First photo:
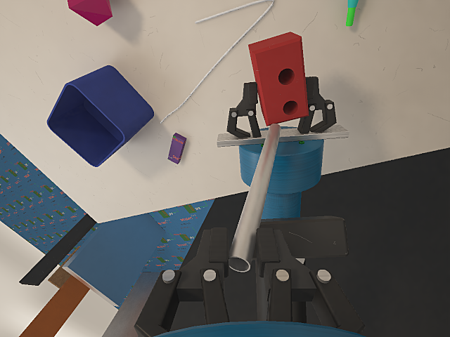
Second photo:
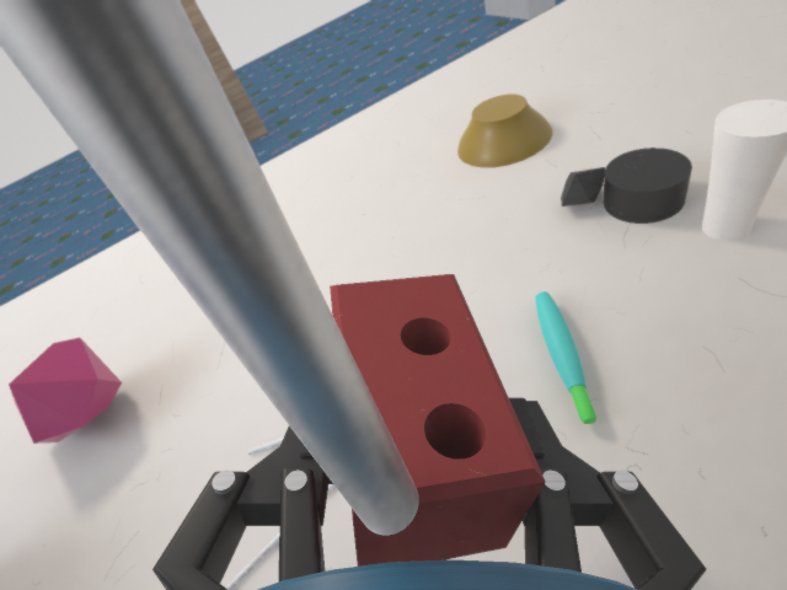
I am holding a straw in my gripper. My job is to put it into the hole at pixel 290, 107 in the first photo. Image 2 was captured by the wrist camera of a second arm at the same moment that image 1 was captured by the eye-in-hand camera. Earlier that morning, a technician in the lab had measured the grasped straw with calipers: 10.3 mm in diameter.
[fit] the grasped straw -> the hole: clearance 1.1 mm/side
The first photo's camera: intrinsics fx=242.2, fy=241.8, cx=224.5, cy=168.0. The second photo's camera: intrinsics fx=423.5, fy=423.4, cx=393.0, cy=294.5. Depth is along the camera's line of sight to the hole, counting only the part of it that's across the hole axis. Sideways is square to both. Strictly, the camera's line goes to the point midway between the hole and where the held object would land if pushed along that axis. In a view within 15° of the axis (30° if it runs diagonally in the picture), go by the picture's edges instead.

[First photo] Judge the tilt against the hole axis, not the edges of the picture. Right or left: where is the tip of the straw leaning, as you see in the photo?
right
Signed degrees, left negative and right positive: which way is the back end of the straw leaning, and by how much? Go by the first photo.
-13.8°
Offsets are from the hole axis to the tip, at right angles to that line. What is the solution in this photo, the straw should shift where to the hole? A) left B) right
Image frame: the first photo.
B
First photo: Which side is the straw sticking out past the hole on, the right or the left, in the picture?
left
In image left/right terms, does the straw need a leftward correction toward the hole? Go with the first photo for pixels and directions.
No
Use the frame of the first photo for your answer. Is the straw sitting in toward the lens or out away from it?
out
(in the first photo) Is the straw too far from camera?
Yes
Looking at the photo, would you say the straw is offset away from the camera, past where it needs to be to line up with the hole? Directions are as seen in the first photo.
Yes
